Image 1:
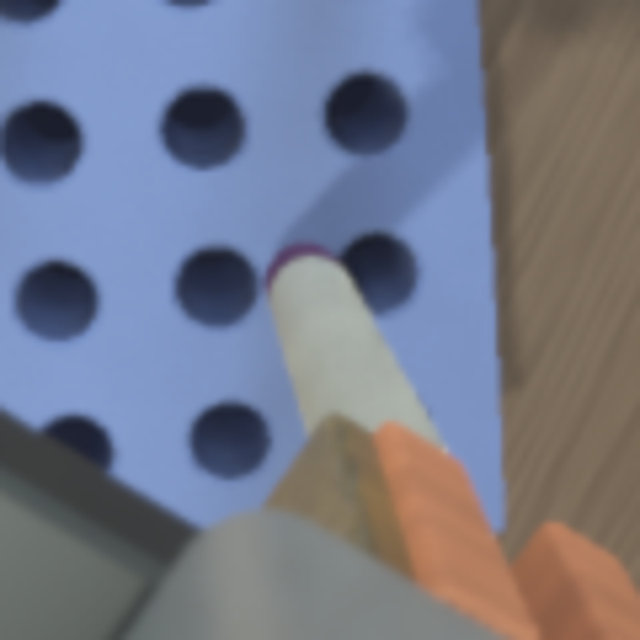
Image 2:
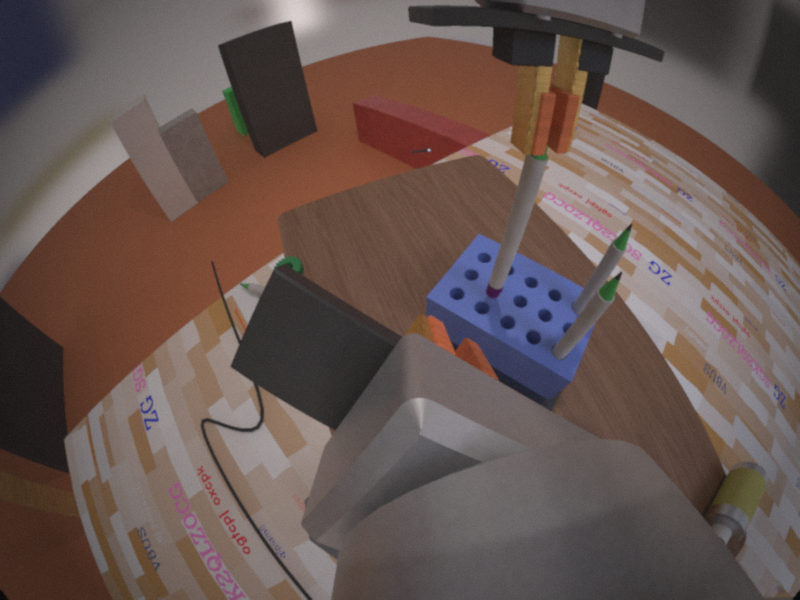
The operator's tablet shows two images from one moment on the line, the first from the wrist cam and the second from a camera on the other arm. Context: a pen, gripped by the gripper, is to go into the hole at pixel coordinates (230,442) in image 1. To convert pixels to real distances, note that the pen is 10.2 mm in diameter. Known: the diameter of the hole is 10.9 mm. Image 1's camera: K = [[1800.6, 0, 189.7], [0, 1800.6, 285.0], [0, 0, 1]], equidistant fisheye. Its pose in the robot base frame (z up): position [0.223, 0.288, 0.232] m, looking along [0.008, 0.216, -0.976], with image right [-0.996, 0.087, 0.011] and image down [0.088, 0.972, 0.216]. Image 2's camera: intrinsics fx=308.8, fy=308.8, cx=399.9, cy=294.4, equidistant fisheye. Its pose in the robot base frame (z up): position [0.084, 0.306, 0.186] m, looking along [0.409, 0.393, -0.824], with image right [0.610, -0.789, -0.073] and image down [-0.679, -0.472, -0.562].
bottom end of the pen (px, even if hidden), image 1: (304, 280)
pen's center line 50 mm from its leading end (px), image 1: (340, 366)
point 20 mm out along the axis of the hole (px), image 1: (235, 491)
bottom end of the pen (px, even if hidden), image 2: (492, 293)
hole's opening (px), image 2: (471, 274)
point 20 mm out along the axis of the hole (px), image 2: (474, 256)
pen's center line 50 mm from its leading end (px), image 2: (509, 245)
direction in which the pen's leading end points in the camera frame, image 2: [0.04, 0.54, 0.84]
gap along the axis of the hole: 7.0 mm
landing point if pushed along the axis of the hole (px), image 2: (490, 298)
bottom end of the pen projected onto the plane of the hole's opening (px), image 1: (300, 269)
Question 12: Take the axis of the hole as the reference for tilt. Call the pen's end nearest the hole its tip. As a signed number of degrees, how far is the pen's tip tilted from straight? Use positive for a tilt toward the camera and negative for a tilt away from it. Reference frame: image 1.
-2°
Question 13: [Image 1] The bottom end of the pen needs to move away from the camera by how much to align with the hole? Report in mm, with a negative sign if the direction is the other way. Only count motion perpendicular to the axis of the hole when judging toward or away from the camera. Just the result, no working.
+21.3
